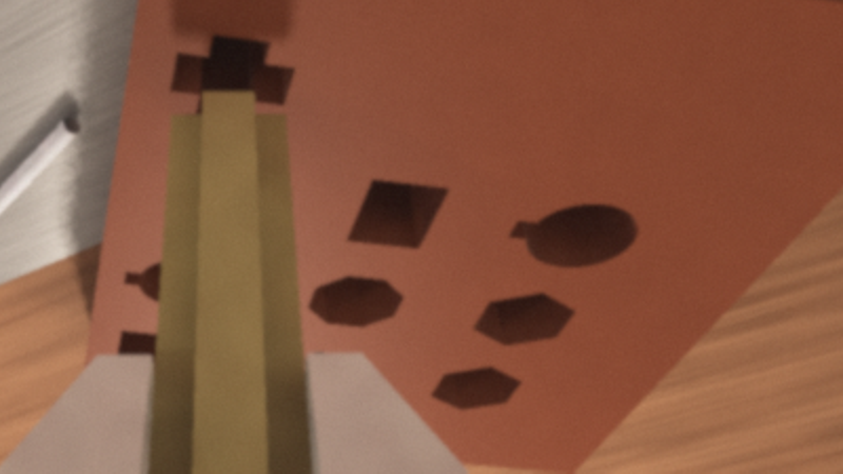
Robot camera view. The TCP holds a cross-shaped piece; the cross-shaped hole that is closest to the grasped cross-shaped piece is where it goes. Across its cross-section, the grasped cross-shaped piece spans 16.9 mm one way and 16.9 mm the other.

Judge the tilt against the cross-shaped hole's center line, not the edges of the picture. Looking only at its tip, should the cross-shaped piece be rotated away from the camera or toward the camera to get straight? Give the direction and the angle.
Toward the camera, 2°

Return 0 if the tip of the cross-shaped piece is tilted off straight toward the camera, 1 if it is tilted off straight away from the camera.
1

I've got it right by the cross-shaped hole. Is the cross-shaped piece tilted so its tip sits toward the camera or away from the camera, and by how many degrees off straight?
Tip away from the camera, 2°

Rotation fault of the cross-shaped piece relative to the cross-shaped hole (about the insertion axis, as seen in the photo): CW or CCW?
CCW

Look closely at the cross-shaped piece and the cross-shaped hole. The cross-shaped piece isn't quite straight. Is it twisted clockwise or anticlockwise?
anticlockwise

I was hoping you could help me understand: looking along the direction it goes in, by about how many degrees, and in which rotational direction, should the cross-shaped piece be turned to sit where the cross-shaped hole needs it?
10° clockwise

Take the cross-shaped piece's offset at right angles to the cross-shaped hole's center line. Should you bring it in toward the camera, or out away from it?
In toward the camera

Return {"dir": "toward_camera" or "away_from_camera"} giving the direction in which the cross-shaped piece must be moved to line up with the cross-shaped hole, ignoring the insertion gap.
{"dir": "toward_camera"}
